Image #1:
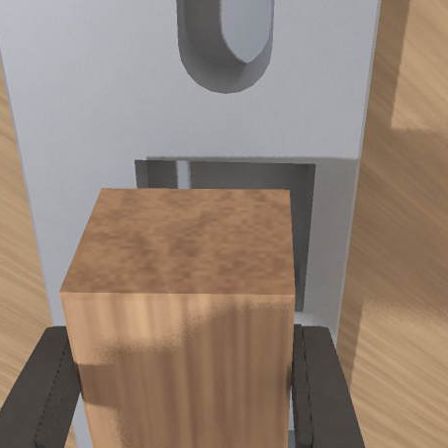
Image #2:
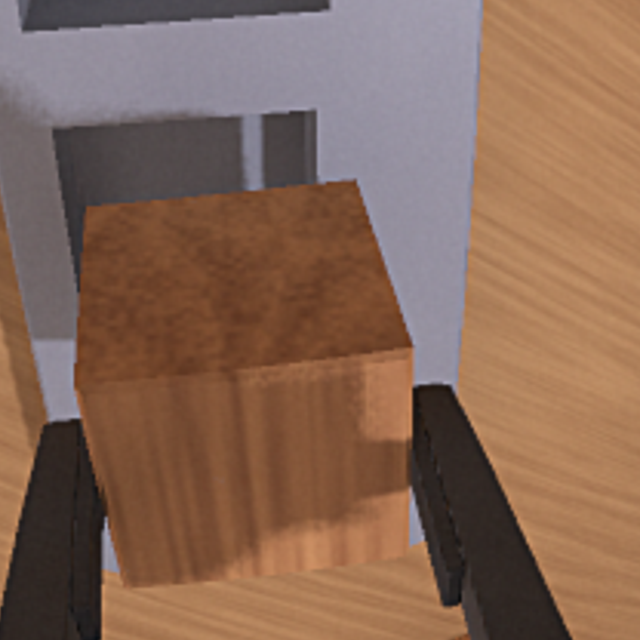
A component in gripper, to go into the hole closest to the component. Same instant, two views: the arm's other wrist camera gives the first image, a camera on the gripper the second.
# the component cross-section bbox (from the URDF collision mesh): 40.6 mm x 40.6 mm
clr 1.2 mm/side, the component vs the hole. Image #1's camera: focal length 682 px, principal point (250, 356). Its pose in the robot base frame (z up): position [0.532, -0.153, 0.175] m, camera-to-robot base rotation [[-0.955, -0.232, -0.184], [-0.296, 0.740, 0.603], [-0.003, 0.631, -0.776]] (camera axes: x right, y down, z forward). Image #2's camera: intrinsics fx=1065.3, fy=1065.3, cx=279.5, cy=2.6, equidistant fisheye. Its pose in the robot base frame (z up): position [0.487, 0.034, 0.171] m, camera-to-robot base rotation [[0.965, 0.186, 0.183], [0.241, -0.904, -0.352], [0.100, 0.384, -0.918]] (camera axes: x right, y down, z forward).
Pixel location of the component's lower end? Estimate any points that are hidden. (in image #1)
(200, 266)

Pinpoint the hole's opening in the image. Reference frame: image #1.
(225, 241)

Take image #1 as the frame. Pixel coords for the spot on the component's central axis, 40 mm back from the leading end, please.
(184, 380)

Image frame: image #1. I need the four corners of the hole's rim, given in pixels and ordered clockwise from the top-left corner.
(134, 159), (316, 163), (303, 312), (147, 308)

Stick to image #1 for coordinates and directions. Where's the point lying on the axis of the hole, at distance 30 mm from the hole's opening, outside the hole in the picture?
(221, 309)

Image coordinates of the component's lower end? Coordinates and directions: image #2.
(231, 297)

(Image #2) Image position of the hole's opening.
(193, 228)

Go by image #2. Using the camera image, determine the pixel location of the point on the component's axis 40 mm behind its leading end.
(256, 480)

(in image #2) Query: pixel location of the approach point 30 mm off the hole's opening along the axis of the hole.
(199, 343)

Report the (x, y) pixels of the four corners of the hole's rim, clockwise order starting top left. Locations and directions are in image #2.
(51, 128), (316, 109), (320, 314), (84, 332)

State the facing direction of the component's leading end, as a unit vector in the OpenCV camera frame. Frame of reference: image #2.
[-0.11, -0.37, 0.92]

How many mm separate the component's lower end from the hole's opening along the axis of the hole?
16.3 mm

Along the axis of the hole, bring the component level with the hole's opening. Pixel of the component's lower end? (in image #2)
(225, 238)

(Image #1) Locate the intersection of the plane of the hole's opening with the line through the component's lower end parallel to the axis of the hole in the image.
(204, 232)

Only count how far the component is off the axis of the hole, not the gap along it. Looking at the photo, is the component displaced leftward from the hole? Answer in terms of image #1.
Yes

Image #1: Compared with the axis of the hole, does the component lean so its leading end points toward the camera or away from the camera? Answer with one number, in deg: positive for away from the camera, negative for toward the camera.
-0.9

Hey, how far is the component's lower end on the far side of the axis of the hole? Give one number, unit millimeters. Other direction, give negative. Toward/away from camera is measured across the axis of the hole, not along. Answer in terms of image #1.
-2.1

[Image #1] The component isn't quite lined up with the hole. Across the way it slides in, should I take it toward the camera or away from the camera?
away

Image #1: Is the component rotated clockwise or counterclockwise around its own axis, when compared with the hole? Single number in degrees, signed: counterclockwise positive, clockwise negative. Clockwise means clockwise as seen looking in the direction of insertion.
1.3

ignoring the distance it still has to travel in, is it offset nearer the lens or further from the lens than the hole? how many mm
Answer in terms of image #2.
further from the lens, 2.5 mm

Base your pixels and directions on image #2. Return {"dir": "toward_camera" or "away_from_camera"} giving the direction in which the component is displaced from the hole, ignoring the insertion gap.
{"dir": "away_from_camera"}
